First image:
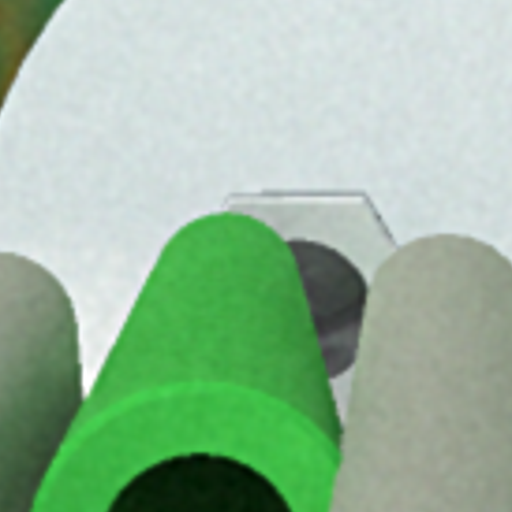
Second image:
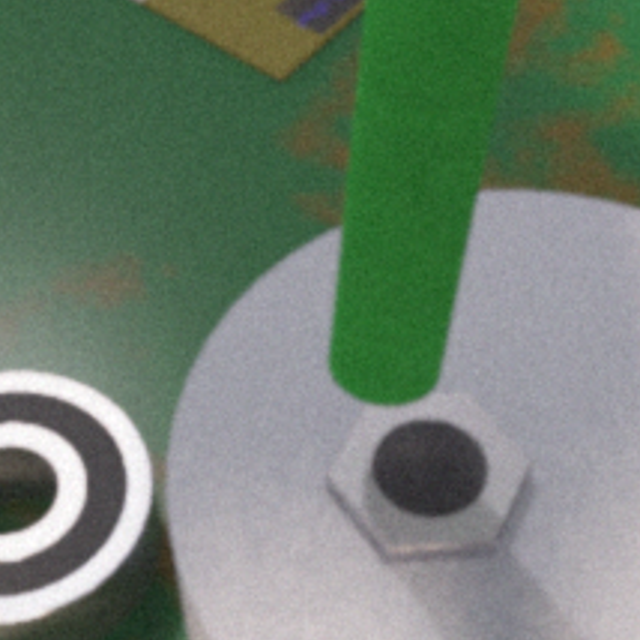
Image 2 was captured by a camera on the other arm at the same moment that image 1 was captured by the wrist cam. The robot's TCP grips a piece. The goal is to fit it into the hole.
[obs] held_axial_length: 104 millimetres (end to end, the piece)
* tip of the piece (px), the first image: [226, 285]
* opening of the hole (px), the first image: [297, 313]
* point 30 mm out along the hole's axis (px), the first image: [281, 404]
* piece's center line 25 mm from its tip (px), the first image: [222, 317]
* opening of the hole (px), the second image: [430, 467]
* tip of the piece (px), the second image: [384, 365]
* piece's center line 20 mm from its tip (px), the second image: [408, 213]
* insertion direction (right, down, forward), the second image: [-0.03, 0.46, 0.88]
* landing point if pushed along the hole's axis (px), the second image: [377, 431]
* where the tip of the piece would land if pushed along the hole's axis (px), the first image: [236, 255]
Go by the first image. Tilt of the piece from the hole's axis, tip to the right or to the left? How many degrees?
left, 4°
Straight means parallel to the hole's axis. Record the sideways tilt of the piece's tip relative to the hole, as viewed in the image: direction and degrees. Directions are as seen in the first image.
Left, 4°
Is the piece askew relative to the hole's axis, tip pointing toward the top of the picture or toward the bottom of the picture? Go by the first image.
down
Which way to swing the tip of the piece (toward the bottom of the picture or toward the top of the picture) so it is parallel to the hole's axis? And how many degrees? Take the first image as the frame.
up, 7°
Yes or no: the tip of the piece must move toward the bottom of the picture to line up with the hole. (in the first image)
yes
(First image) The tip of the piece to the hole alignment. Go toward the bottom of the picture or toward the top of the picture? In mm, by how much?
down, 5.3 mm
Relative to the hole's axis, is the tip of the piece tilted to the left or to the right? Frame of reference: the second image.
left
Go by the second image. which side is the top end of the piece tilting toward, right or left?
right
